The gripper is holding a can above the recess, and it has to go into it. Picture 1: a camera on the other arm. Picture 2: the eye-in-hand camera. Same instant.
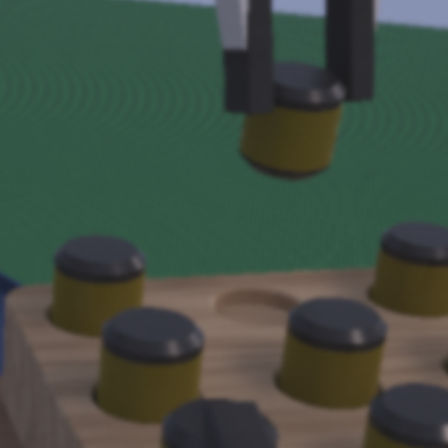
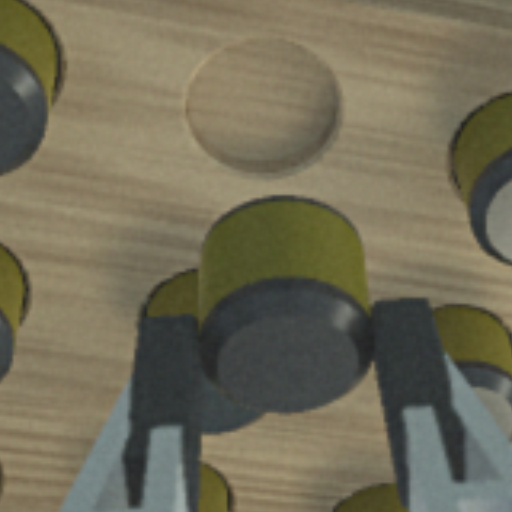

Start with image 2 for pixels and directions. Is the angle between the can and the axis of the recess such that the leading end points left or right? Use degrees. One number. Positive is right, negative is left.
1
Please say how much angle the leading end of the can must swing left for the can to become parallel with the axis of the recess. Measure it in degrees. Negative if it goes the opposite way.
1
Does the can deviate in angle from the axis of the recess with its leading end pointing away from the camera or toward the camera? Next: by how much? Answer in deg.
6° toward
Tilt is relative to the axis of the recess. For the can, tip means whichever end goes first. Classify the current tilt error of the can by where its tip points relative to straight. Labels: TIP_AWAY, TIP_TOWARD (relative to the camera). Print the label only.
TIP_TOWARD
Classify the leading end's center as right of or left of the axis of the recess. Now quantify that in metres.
0.001 m right
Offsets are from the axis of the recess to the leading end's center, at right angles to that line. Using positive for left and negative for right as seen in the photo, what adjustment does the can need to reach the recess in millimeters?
+1 mm
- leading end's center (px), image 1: (282, 164)
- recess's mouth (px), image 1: (260, 306)
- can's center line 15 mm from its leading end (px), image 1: (295, 99)
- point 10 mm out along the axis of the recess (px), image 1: (265, 266)
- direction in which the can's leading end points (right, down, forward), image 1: [-0.10, 0.82, 0.57]
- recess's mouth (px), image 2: (262, 111)
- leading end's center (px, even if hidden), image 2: (281, 248)
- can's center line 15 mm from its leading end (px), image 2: (286, 332)
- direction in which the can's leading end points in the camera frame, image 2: [-0.08, -0.69, 0.72]
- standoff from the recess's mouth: 0.034 m
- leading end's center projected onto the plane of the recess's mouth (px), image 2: (271, 111)
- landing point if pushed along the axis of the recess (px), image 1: (264, 305)
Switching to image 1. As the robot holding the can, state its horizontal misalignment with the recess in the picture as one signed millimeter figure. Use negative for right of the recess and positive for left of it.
-1 mm
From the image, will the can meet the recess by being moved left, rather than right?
Yes
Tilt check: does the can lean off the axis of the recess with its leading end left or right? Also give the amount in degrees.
3° left
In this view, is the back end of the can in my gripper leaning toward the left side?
No
